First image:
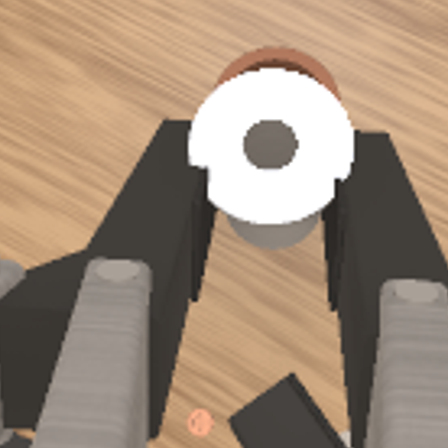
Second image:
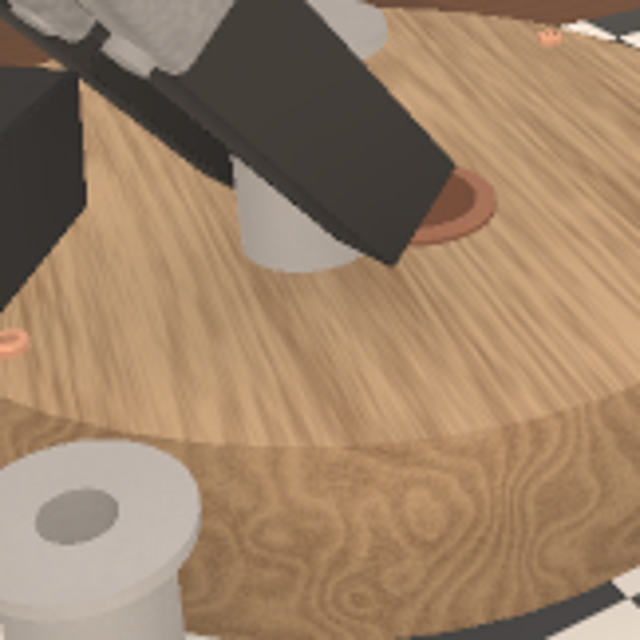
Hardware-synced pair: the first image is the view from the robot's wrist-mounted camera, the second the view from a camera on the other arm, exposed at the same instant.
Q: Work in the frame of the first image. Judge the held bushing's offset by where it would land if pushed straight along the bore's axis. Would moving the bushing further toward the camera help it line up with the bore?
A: No
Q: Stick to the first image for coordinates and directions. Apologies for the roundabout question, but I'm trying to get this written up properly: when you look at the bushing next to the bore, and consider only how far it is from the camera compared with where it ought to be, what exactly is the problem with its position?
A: It's too close to the camera
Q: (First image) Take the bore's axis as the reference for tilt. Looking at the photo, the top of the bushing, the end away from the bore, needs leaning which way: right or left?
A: right
